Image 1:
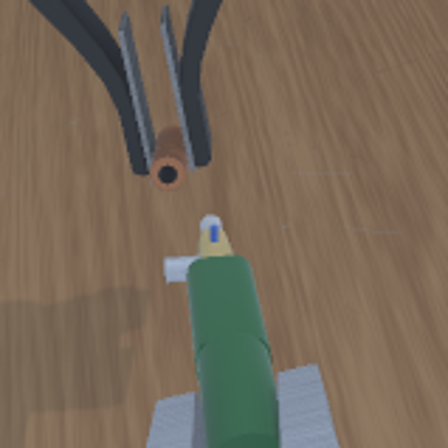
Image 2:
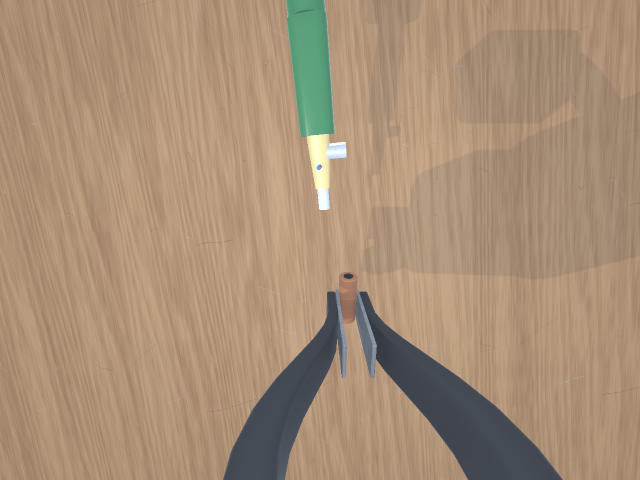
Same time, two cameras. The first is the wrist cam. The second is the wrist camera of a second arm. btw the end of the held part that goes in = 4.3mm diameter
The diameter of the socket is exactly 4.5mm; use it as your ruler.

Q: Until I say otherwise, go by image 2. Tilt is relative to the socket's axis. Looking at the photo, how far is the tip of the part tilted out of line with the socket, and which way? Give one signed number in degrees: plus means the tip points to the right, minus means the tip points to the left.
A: 5°

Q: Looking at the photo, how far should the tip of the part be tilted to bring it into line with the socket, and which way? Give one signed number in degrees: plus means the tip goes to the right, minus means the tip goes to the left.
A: -5°

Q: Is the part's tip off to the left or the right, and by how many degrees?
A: The right, 5°

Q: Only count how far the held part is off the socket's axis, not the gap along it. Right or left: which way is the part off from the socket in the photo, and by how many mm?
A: Left, 11 mm

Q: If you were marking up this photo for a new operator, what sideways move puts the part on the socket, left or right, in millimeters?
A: Right, 11 mm
